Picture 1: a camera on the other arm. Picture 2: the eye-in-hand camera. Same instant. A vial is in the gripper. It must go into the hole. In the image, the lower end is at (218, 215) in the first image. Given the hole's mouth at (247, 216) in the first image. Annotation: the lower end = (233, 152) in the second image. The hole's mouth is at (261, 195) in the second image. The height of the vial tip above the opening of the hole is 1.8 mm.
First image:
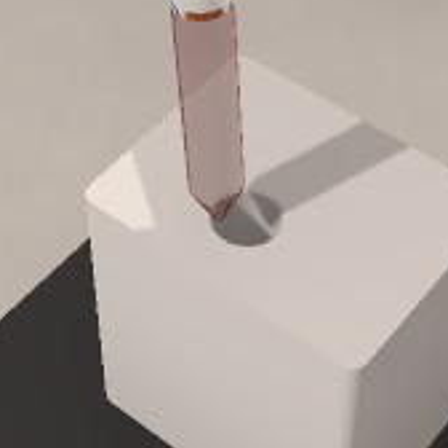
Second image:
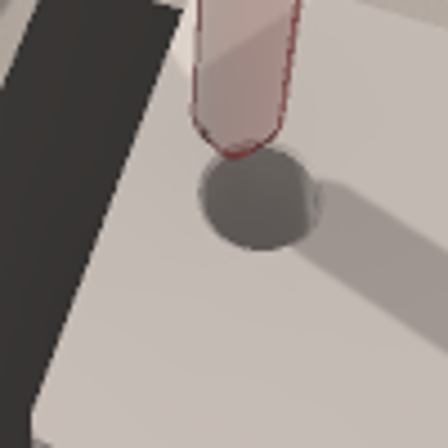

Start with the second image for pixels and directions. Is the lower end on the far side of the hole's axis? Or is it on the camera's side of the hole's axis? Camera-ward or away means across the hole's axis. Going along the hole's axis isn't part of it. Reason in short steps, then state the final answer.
The second image: lower end at (233, 152), hole at (261, 195)
The first image: lower end at (218, 215), hole at (247, 216)
Let g be the gap along the axis, d the offset away from the second image's camera, and s the offset to the right in the second image
s ≈ -3.8 mm
In the second image it looks 4.0 mm out along the axis: 0.43 g + 0.9 d + 0.02 s = 4.0
In the first image it looks 0.0 mm out along the axis: 0.64 g + 0.39 d + 0.67 s = 0.0
Solving: g = 1.7 mm, d = 3.7 mm
Final answer: Far side
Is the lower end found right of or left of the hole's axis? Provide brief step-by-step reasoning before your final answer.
Lower end at (233, 152), hole at (261, 195)
Gap along the axis ≈ 1.8 mm
Pushed straight in, it lands at (232, 159)
Its miss has a component of 35.2 px left
Scale that way ≈ 9.3 px/mm
Offset = 35.2 / 9.3 = 3.8 mm
Final answer: Left
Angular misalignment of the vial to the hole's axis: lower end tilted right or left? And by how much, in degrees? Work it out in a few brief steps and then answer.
Lower end at (233, 152)
20 mm back along its center line: (244, 53)
If it were straight, that would be at (250, 60)
The difference has a component of 7.9 px left
At about 10.3 px/mm, that's 7.9 / 10.3 = 0.8 mm
Its top leans asin(0.8 / 20) = 2° that way, so its lower end points right
Final answer: 2° right
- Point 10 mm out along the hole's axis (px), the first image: (248, 178)
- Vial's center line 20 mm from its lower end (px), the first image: (212, 138)
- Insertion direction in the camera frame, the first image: [0.01, 0.71, 0.70]
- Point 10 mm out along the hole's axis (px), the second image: (270, 154)
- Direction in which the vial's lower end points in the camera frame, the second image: [0.00, 0.42, 0.91]
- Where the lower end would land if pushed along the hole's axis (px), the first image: (218, 222)
